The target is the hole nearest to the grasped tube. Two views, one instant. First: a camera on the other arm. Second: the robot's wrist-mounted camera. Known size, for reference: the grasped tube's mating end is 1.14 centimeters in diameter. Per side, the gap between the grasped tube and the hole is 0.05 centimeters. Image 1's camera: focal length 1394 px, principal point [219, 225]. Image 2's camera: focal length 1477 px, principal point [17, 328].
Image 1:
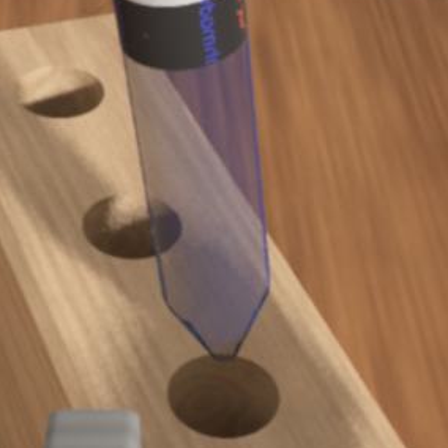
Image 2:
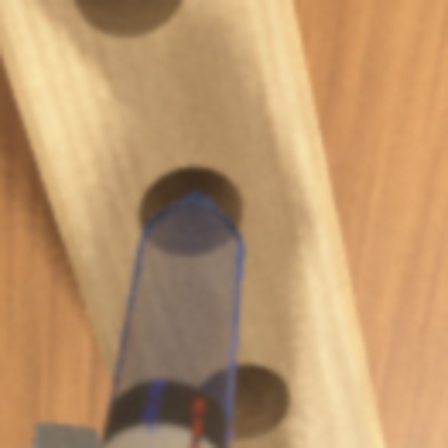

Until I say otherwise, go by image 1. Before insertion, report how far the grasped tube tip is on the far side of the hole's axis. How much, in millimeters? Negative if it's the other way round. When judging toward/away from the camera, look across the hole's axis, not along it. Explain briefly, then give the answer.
Image 1: tip at [224, 352], hole at [223, 394]
Image 2: tip at [197, 203], hole at [190, 212]
Let g be the gap along the axis, d the offset away from image 1's camera, and s the offset to the right in image 1
s ≈ -0.4 mm
In image 1 it looks 4.6 mm out along the axis: 0.67 g + 0.74 d = 4.6
In image 2 it looks -0.9 mm out along the axis: 0.51 g - 0.79 d + 0.34 s = -0.9
Solving: g = 3.4 mm, d = 3.2 mm
Answer: 3.2

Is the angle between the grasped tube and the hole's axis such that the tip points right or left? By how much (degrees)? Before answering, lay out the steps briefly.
Tip at [224, 352]
30 mm back along its center line: [197, 137]
If it were straight, that would be at [248, 133]
The difference has a component of 50.9 px left
At about 10.55 px/mm, that's 50.9 / 10.55 = 4.8 mm
Its back end leans asin(4.8 / 30) = 9° that way, so its tip points right
Answer: Right, 9°

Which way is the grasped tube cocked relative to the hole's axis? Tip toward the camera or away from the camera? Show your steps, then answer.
If it were straight, the grasped tube would be seen about 44° from end-on
It's seen about 43° from end-on
Its back end leans 44 - 43 = 1° toward the camera, so its tip points away from the camera
Answer: Away
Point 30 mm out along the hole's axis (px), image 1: [247, 181]
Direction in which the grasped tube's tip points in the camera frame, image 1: [0.09, 0.74, 0.67]
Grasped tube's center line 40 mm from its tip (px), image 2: [169, 417]
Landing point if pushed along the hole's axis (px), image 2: [194, 188]
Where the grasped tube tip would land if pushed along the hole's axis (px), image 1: [222, 373]

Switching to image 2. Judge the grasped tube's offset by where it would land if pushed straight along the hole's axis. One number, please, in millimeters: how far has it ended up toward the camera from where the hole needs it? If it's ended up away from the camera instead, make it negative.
+3.0 mm

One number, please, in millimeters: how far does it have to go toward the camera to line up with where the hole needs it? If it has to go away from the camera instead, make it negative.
-3.0 mm

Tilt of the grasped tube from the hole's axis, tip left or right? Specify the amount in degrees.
Right, 9°

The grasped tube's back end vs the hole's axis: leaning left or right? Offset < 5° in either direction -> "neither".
Left
